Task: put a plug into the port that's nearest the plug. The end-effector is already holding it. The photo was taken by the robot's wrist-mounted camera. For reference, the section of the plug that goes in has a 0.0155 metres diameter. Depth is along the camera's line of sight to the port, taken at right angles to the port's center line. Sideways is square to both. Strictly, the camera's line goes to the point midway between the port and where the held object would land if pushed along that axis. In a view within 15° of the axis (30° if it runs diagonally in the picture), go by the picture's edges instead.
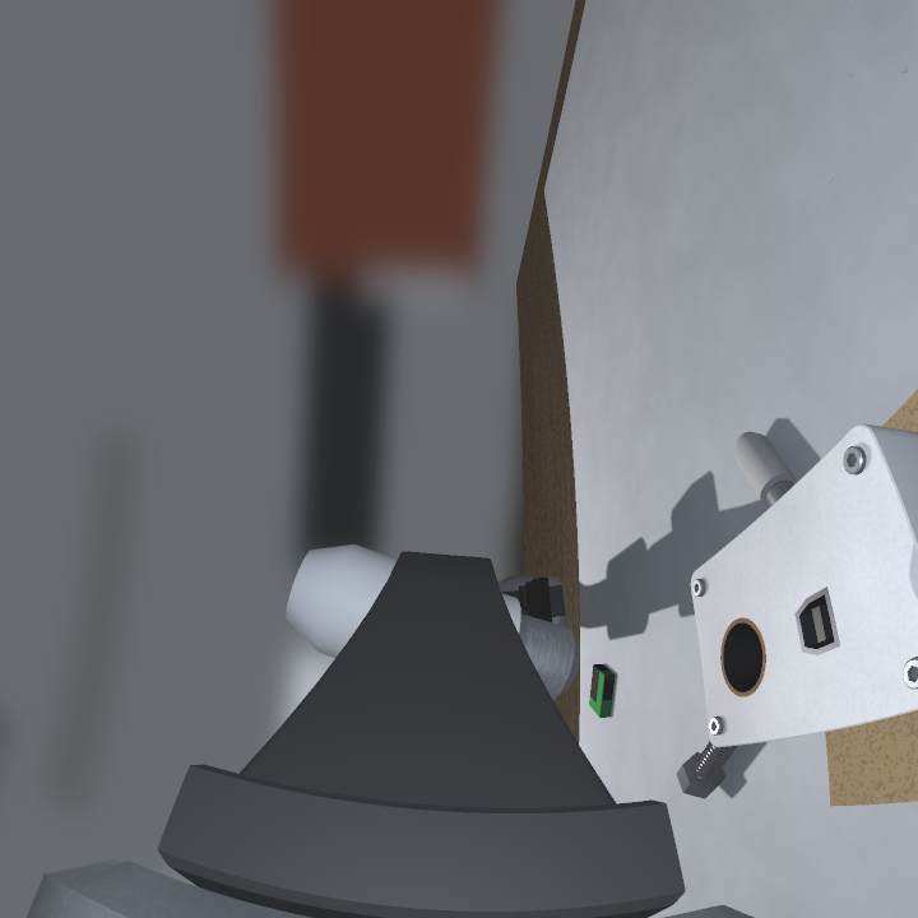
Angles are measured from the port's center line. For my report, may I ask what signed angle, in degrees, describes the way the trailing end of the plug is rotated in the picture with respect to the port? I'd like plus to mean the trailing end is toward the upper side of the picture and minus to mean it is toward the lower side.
+14.3°

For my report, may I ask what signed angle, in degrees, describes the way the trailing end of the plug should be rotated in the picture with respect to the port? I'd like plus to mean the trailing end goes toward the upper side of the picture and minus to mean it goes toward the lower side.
-14.3°

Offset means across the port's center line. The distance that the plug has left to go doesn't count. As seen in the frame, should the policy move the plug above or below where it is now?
Below

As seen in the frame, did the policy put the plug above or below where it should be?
Above

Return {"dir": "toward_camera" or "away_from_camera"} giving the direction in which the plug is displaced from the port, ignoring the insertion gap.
{"dir": "toward_camera"}

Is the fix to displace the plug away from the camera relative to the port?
Yes

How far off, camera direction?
1.2 mm too close to the camera.

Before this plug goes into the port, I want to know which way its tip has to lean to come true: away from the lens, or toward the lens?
Toward the lens
